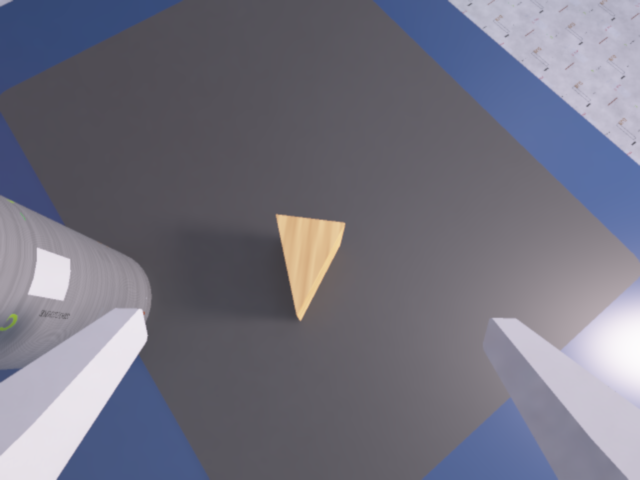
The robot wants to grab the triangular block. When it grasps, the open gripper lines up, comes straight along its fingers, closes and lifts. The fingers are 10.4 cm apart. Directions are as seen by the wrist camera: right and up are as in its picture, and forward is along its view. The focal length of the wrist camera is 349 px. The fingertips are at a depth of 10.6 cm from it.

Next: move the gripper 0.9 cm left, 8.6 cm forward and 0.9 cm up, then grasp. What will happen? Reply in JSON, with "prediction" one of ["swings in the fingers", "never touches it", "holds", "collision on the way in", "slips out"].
{"prediction": "holds"}
